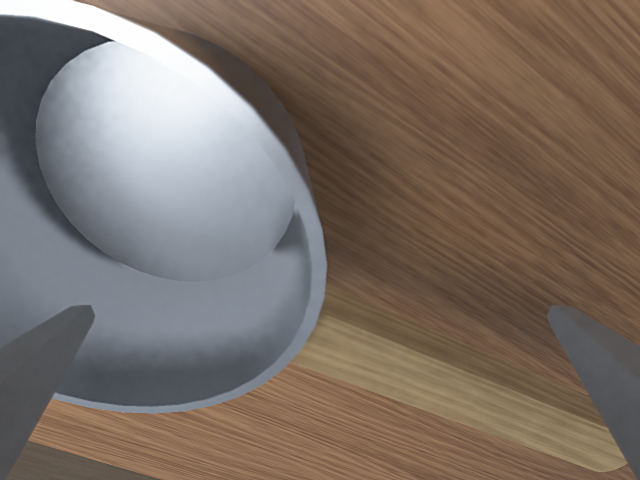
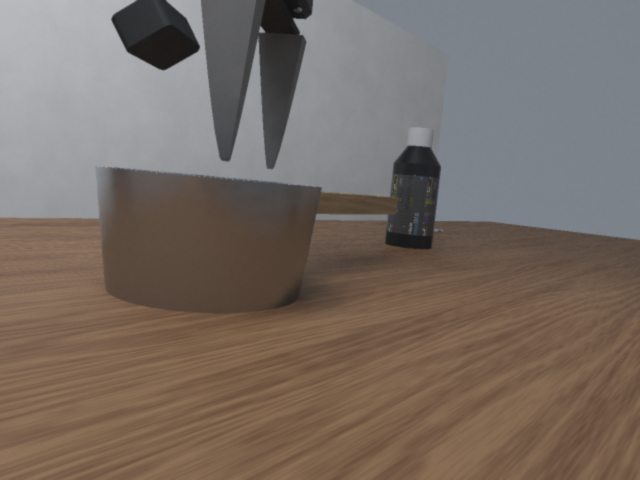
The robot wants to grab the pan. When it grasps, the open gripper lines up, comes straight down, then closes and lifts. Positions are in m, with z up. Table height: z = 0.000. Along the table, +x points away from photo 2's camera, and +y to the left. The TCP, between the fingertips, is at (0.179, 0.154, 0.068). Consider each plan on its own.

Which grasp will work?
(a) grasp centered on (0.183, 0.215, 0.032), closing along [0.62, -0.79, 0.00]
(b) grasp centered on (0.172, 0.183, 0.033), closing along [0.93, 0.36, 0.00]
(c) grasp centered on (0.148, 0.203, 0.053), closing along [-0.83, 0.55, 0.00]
(b)

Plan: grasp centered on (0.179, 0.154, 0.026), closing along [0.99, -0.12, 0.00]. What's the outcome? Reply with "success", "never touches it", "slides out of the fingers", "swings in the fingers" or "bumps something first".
success

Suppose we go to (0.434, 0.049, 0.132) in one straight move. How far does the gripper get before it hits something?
All the way

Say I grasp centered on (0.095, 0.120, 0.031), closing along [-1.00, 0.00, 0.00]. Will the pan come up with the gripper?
No.

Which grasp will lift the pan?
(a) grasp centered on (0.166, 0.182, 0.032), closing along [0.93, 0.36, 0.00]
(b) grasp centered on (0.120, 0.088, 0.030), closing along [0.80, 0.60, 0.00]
(a)

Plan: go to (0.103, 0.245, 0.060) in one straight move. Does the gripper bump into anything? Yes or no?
No
